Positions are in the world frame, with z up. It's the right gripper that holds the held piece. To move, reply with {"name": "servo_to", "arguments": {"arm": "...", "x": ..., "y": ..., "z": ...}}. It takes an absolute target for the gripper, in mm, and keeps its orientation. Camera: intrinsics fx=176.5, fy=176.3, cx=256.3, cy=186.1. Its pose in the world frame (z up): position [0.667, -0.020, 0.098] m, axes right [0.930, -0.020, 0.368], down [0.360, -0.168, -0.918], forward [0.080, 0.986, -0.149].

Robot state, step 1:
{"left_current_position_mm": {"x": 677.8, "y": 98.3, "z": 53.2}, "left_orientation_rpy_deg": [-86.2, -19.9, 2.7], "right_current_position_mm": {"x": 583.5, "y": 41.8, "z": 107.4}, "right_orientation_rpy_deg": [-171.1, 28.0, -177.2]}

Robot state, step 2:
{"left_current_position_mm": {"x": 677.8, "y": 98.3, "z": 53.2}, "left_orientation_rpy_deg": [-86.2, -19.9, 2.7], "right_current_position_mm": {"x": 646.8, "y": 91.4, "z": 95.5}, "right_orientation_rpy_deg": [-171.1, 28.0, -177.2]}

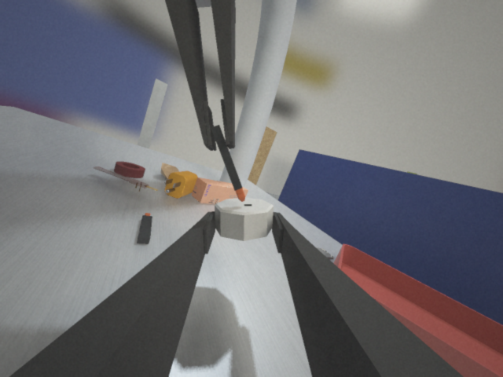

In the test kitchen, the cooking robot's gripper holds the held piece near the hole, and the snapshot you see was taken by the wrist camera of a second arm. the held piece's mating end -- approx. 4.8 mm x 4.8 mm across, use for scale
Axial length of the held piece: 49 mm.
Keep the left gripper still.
{"name": "servo_to", "arguments": {"arm": "left", "x": 677.8, "y": 98.3, "z": 53.2}}

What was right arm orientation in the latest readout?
[-171.1, 28.0, -177.2]

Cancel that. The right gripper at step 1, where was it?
{"x": 583.5, "y": 41.8, "z": 107.4}

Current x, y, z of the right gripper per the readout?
{"x": 646.8, "y": 91.4, "z": 95.5}
